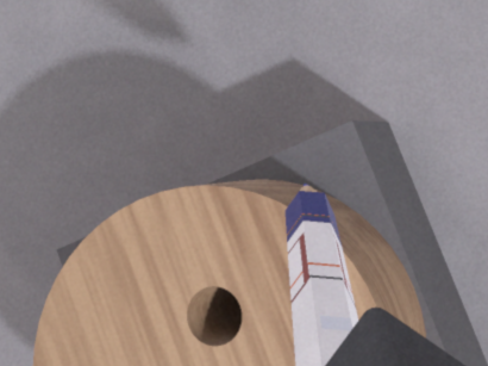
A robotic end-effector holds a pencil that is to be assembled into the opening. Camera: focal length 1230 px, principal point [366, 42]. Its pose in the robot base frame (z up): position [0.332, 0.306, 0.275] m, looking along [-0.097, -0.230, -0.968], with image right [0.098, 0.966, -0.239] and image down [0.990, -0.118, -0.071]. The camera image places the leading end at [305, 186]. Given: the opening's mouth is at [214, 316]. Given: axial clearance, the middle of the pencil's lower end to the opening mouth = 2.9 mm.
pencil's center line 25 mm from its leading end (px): [311, 223]
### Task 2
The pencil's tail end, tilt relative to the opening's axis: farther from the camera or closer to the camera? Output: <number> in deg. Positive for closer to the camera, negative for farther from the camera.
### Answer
+15
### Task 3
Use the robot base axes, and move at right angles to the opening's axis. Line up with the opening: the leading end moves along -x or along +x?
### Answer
+x
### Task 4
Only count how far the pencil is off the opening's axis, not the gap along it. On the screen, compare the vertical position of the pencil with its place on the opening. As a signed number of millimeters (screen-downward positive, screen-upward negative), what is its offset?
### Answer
-17 mm
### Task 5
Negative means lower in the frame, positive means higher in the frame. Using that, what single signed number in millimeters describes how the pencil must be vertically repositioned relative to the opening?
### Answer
-17 mm
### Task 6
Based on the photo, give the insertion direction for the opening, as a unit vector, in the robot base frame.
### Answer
[0.00, 0.00, -1.00]
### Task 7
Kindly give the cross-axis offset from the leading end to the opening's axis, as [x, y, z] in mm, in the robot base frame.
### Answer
[21.5, -20.1, 0.0]
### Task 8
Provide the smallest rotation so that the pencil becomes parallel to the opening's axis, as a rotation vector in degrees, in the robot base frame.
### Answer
[17, -13, 0]
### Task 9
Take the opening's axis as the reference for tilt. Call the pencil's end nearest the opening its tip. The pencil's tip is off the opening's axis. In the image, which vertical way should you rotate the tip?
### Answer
Down
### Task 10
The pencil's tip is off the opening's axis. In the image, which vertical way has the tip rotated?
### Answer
Up
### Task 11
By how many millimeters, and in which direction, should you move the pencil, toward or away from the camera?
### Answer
24 mm away from the camera
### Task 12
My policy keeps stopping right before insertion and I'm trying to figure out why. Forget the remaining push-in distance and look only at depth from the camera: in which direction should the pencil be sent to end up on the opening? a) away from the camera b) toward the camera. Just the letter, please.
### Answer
a
